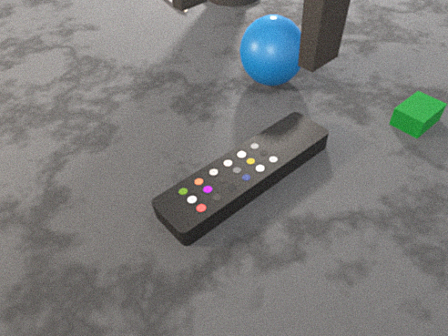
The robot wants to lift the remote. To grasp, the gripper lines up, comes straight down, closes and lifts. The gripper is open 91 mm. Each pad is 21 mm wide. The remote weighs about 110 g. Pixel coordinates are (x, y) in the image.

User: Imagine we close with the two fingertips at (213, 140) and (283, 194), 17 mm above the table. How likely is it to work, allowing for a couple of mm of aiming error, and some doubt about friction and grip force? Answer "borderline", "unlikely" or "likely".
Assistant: borderline
